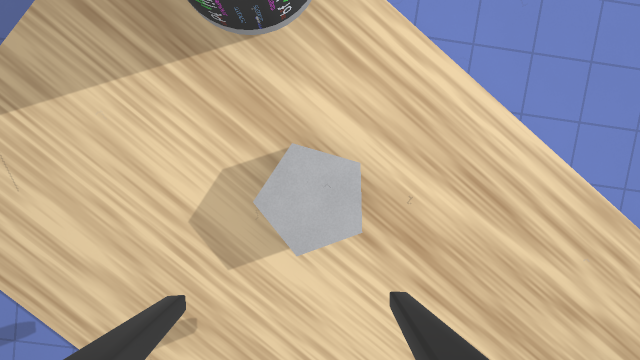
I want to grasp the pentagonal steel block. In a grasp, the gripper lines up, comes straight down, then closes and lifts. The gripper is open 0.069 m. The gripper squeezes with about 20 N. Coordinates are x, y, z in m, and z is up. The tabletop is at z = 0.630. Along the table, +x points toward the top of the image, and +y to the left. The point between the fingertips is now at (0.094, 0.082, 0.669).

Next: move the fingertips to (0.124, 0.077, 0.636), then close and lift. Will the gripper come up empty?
No

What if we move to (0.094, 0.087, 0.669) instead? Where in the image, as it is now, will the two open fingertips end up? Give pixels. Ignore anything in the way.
(173, 302) and (377, 299)

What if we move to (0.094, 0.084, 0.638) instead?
(214, 268) and (368, 265)

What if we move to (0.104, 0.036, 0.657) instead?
(321, 261) and (502, 258)
